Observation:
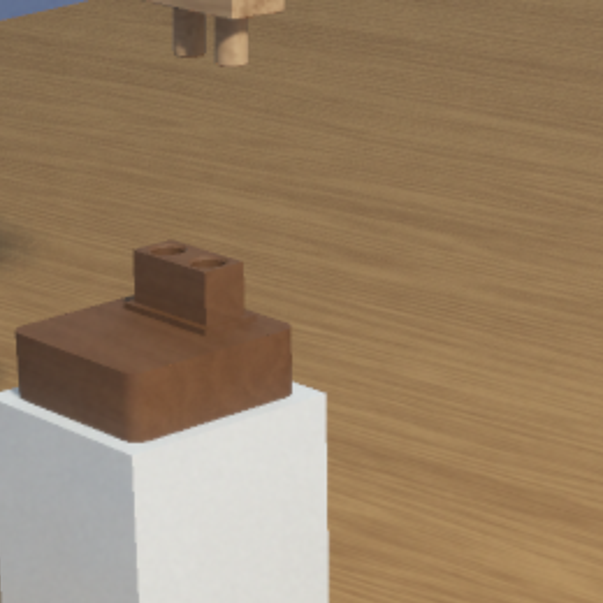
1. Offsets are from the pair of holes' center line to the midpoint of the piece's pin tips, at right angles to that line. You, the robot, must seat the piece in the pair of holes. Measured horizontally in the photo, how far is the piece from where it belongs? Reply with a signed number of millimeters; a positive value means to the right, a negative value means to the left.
+7 mm
